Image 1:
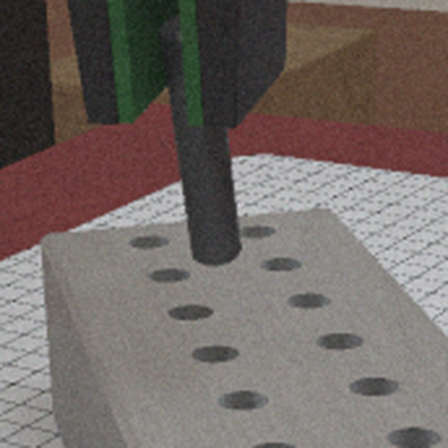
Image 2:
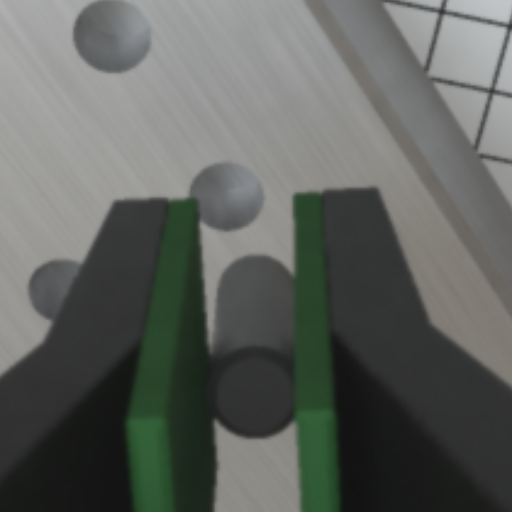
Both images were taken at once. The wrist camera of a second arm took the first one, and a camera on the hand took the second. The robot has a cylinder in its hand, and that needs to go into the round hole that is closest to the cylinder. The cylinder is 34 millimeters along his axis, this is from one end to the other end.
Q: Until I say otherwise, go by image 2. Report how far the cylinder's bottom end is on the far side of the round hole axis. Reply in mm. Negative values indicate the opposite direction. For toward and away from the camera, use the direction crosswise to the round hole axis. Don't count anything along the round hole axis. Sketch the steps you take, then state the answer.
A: Image 2: tip at (256,291), round hole at (226,197)
Image 1: tip at (217,256), round hole at (242,400)
Let g be the gap along the axis, d the offset away from image 2's camera, and s the offset to the right in image 2
s ≈ 3.5 mm
In image 2 it looks 8.3 mm out along the axis: 0.41 g + 0.91 d - 0.02 s = 8.3
In image 1 it looks 20.3 mm out along the axis: 0.93 g + 0.34 d + 0.15 s = 20.3
Solving: g = 21.4 mm, d = -0.5 mm
Answer: -0.5

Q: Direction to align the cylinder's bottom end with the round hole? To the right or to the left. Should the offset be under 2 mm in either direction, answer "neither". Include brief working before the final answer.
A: Tip at (256,291), round hole at (226,197)
Gap along the axis ≈ 21.4 mm
Pushed straight in, it lands at (261,196)
Its miss has a component of 34.6 px to the right
Scale that way ≈ 9.82 px/mm
Offset = 34.6 / 9.82 = 3.5 mm
Answer: left

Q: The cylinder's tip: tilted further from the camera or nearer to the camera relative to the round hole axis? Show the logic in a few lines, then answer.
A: Tip at (256,291)
30 mm back along its center line: (255,381)
If it were straight, that would be at (248,466)
The difference has a component of 80.3 px nearer to the camera
At about 11.23 px/mm, that's 80.3 / 11.23 = 7.2 mm
Its back end leans asin(7.2 / 30) = 14° that way, so its tip points further from the camera
Answer: further
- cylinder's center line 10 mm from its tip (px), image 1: (208,191)
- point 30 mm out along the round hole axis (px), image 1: (240,196)
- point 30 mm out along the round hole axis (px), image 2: (214,336)
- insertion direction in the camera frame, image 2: [0.00, -0.46, 0.89]
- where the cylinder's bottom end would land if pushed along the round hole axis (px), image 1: (220,398)
